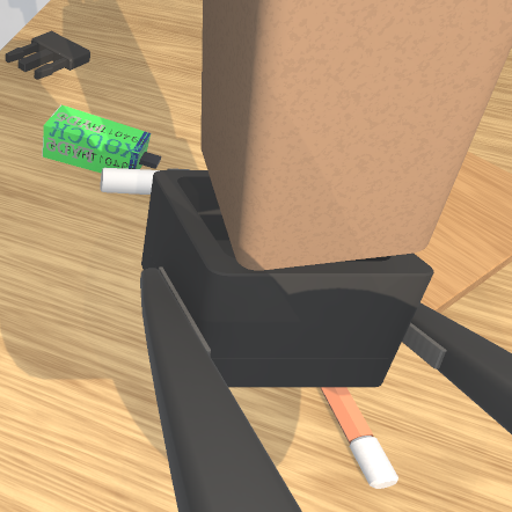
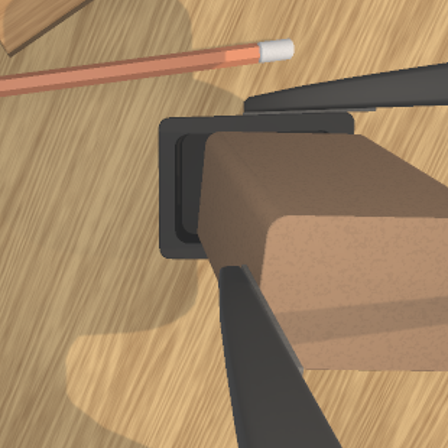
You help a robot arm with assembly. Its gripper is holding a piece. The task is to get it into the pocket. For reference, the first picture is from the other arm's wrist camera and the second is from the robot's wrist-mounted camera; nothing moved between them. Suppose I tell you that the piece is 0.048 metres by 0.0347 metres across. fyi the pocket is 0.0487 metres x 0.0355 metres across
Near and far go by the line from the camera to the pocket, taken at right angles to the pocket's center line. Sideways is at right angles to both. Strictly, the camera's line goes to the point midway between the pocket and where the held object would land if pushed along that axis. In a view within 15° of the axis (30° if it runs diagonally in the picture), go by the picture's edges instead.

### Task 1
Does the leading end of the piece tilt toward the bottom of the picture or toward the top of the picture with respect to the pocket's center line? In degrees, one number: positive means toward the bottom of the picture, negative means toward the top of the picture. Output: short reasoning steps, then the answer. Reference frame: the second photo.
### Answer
Leading end at (281, 190)
50 mm back along its center line: (340, 257)
If it were straight, that would be at (287, 210)
The difference has a component of 46.1 px toward the bottom of the picture
At about 4.31 px/mm, that's 46.1 / 4.31 = 10.7 mm
Its back end leans asin(10.7 / 50) = 12° that way, so its leading end points toward the top of the picture
Answer: -12
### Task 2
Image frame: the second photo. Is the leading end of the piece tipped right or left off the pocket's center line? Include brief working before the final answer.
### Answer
Leading end at (281, 190)
50 mm back along its center line: (340, 257)
If it were straight, that would be at (287, 210)
The difference has a component of 56.9 px right
At about 4.57 px/mm, that's 56.9 / 4.57 = 12.5 mm
Its back end leans asin(12.5 / 50) = 14° that way, so its leading end points left
Answer: left
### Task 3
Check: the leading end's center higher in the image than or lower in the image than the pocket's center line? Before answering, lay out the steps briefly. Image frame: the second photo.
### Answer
Leading end at (281, 190), pocket at (252, 189)
Gap along the axis ≈ 10.1 mm
Pushed straight in, it lands at (280, 187)
Its miss has a component of 2.5 px toward the top of the picture
Scale that way ≈ 3.19 px/mm
Offset = 2.5 / 3.19 = 0.8 mm
Answer: higher
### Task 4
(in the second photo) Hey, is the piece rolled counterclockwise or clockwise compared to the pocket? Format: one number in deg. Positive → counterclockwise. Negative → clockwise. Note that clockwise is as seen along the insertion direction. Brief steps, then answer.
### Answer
Across its leading end, its midline runs from (273, 244) to (289, 132)
Matched to the pocket, that would run from (277, 243) to (284, 132)
So it's rolled about 4° clockwise
Answer: -4
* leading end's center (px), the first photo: (297, 186)
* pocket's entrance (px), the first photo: (269, 212)
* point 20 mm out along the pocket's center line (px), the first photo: (290, 131)
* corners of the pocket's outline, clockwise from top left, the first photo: (173, 176), (298, 176), (400, 261), (229, 261)
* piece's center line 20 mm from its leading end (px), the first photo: (311, 105)
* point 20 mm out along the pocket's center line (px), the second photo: (251, 195)
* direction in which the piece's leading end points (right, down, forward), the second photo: [-0.01, -0.40, 0.92]
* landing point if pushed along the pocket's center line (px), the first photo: (286, 227)
